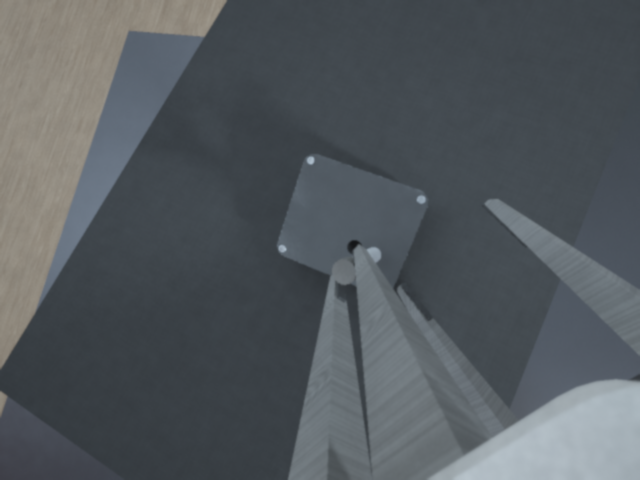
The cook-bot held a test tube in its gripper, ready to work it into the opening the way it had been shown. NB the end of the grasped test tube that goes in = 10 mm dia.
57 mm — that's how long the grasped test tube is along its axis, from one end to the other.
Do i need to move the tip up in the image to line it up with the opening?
yes
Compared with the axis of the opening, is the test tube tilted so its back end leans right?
no
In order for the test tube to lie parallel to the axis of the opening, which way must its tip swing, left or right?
left
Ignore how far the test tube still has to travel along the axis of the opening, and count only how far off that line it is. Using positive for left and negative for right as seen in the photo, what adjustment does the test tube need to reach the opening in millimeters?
+14.0 mm
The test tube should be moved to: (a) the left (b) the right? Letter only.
a
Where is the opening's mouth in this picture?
(354, 247)
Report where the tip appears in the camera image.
(374, 254)
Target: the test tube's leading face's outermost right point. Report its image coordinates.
(380, 255)
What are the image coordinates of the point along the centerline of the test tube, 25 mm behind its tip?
(362, 261)
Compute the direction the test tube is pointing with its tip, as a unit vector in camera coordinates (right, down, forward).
[0.38, -0.11, 0.92]
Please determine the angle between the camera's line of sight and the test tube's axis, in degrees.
17
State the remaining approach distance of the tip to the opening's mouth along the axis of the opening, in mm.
Hard to tell when looking along the axis: about 0 to 15 mm. A look from the side would help.
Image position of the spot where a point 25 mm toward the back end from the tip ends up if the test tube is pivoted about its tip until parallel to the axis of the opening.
(370, 262)
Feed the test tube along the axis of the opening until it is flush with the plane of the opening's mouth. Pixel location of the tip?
(375, 252)
